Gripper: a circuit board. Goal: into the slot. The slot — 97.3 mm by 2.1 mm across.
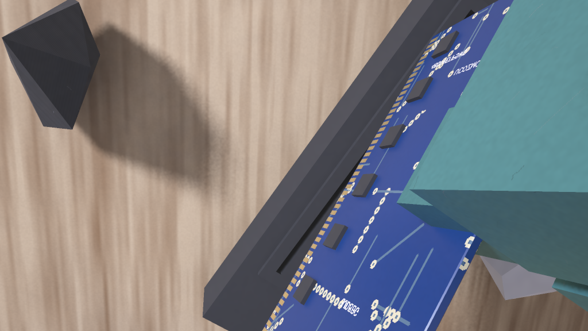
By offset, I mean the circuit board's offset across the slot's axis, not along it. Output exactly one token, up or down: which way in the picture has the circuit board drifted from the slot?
down

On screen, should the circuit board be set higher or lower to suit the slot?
higher

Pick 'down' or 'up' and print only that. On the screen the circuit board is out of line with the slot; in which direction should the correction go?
up

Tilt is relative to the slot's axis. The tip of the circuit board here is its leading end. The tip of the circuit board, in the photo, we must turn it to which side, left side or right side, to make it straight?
right

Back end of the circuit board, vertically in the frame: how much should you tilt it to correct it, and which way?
17°, down

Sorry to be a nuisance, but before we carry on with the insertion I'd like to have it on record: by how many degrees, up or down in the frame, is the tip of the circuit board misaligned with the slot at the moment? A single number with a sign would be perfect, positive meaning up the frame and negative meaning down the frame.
-17°

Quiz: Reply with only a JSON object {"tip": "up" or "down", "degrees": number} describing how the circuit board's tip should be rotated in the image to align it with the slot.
{"tip": "up", "degrees": 17}

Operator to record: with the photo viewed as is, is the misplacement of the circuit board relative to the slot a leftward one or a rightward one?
Leftward

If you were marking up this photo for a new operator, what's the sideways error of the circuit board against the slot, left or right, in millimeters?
Left, 10.8 mm
